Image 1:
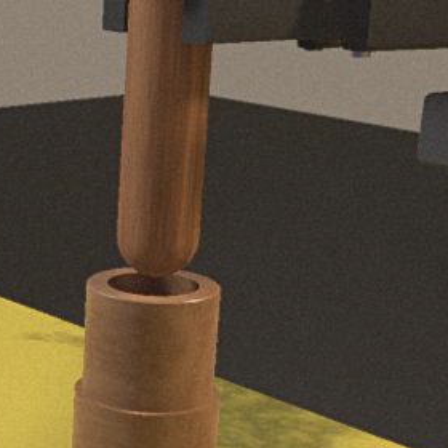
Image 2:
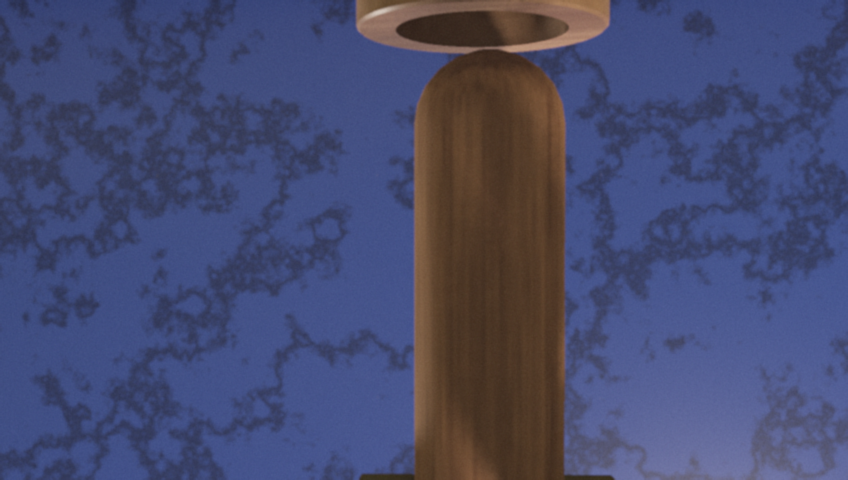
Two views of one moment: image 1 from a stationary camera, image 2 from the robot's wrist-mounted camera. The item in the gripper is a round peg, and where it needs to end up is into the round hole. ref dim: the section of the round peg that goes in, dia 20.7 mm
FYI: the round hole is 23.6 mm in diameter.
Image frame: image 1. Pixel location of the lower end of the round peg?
[155, 274]

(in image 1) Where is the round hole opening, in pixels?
[153, 284]

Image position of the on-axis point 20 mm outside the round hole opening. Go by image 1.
[157, 207]

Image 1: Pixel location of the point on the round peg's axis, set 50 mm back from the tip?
[167, 77]

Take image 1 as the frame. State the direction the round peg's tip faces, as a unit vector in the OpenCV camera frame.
[-0.01, 0.94, 0.33]

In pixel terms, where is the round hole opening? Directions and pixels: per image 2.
[481, 30]

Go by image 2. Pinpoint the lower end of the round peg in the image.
[489, 51]

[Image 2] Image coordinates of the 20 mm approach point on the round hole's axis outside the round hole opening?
[481, 177]

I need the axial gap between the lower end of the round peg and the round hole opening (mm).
3 mm

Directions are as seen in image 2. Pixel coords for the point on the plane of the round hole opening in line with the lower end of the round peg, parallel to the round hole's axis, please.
[489, 31]

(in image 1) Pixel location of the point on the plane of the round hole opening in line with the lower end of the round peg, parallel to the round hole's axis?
[154, 285]

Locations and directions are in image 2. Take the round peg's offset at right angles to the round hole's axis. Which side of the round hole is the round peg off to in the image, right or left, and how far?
Right, 1 mm

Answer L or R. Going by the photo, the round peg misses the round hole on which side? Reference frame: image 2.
R

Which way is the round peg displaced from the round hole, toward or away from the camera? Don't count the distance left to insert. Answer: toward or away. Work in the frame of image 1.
toward
